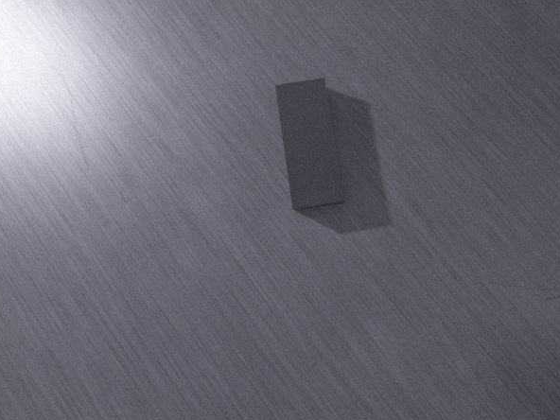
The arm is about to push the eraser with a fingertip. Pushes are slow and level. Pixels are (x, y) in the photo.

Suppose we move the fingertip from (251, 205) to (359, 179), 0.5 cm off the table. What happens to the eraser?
It slides, and turns counterclockwise by about 60° (seen from above).
